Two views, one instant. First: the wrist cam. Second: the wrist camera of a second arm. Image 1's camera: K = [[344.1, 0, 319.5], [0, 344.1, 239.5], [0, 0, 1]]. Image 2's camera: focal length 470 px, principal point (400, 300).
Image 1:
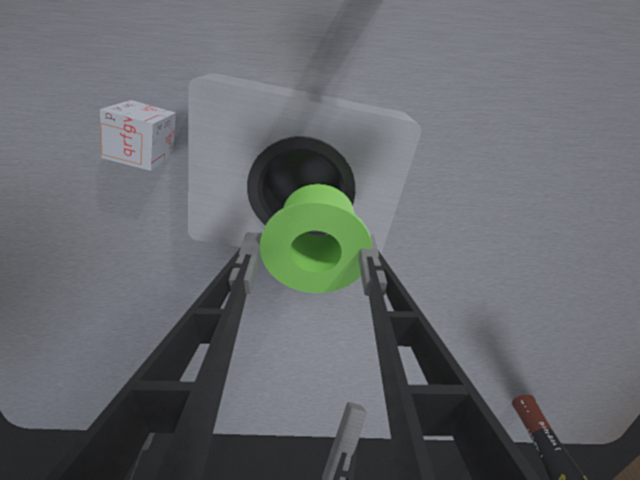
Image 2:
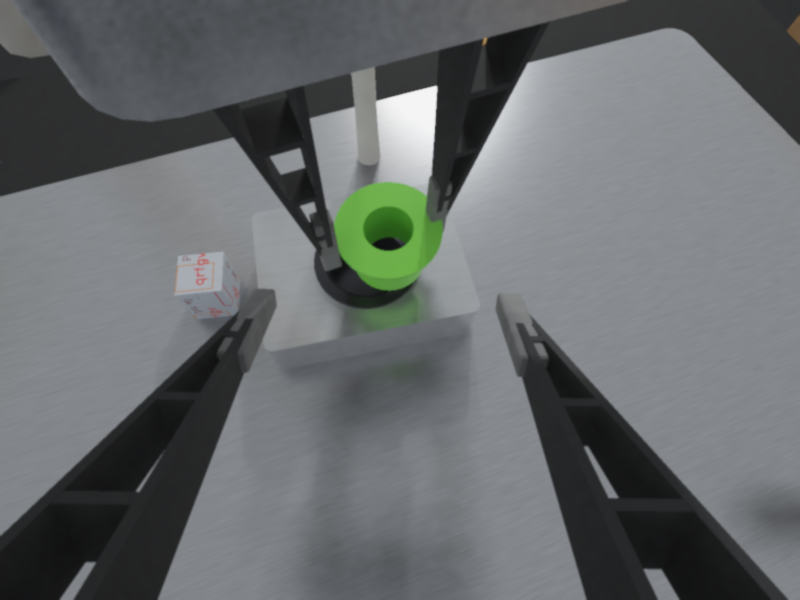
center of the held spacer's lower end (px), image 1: (318, 217)
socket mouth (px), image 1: (301, 192)
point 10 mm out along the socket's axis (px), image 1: (300, 200)
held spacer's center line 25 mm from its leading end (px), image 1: (316, 247)
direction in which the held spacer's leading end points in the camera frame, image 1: [0.04, -0.57, 0.82]
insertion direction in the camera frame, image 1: [0.00, -0.50, 0.87]
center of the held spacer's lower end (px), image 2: (389, 257)
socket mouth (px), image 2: (367, 259)
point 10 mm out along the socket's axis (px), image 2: (366, 248)
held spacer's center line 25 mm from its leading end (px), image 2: (388, 232)
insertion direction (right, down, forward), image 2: [-0.01, 0.44, 0.90]
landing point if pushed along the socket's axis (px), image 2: (389, 267)
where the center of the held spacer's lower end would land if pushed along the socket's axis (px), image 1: (318, 208)
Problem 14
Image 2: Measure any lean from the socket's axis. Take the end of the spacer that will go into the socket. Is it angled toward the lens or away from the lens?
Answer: Away from the lens
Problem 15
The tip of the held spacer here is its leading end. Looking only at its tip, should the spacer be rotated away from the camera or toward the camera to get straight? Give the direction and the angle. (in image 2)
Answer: Toward the camera, 5.7°
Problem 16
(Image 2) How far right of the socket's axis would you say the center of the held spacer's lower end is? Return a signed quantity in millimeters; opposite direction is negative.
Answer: +11.1
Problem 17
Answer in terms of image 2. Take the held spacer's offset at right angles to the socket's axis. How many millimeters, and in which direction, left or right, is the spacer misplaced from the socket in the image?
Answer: 11.1 mm, right
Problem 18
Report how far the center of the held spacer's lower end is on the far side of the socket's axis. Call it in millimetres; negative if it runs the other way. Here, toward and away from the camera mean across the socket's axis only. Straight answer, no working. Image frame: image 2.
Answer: -5.8
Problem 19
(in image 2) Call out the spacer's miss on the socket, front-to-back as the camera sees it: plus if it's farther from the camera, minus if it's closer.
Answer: -5.8 mm
